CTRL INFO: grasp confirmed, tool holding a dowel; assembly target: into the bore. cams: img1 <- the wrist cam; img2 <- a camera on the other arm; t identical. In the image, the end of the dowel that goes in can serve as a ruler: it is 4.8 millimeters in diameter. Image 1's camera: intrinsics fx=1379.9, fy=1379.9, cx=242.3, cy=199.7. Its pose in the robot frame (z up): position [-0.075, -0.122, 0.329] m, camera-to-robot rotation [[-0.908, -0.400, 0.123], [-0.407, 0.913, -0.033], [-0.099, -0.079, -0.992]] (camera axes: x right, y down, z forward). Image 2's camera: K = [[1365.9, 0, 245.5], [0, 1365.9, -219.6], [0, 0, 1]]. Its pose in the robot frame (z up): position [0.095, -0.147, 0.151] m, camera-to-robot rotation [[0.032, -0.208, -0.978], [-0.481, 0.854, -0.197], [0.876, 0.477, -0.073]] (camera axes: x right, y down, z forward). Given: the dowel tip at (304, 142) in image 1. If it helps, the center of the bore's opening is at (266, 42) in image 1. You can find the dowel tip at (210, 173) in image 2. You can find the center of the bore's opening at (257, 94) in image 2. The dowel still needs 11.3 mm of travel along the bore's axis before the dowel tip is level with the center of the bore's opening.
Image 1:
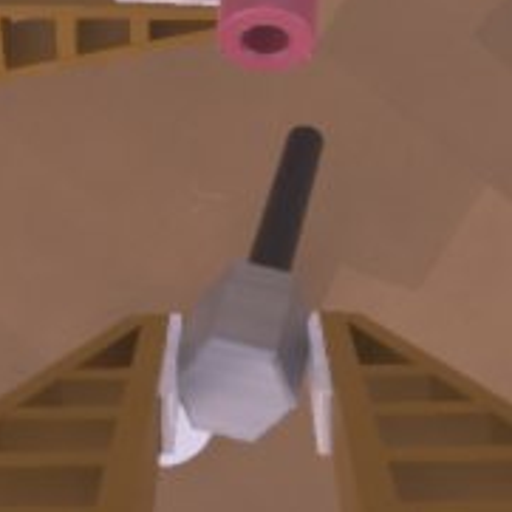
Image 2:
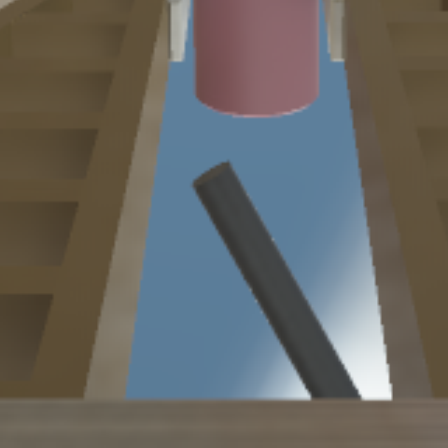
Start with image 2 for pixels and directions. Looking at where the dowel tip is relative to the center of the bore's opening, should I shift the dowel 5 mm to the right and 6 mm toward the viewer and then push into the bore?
Not yet. Swing the dowel's rear end 29.0° to the left and 10.7° away from the viewer, pivoting on its leading end. Then make that move, and slide it straight in.
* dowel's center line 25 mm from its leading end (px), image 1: (277, 238)
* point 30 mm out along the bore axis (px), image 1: (254, 247)
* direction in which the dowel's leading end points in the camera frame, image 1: [0.16, -0.46, 0.88]
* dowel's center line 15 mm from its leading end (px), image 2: (279, 296)
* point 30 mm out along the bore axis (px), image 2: (259, 365)
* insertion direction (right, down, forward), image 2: [-0.01, -0.99, -0.15]
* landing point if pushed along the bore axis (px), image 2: (209, 73)
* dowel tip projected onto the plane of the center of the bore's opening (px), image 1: (307, 71)
